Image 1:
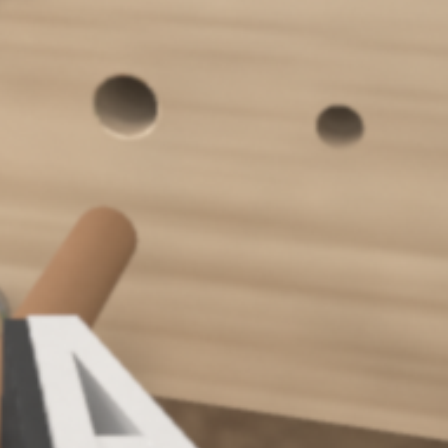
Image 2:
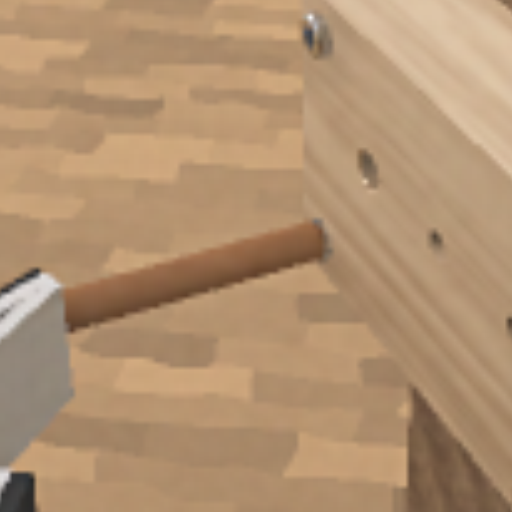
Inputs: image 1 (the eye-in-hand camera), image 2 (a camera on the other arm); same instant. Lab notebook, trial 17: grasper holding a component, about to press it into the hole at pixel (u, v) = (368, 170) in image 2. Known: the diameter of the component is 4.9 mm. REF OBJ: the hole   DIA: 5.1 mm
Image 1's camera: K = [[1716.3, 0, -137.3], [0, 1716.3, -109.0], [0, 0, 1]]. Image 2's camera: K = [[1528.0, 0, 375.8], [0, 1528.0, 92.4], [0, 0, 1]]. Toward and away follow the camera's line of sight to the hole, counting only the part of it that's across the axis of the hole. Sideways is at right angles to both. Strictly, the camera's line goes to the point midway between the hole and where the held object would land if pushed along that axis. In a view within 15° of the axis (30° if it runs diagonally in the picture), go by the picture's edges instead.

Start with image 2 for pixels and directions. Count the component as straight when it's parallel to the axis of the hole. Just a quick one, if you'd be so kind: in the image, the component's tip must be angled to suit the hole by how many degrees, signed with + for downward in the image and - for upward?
-2°
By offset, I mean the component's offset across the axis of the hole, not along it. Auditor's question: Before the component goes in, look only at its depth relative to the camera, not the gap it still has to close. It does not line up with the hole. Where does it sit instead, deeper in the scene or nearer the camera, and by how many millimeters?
Deeper in the scene, 5.2 mm
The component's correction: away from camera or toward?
Toward the camera.
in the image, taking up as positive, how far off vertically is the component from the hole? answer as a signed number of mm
-6.2 mm
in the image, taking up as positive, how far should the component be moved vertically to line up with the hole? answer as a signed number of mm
+6.2 mm
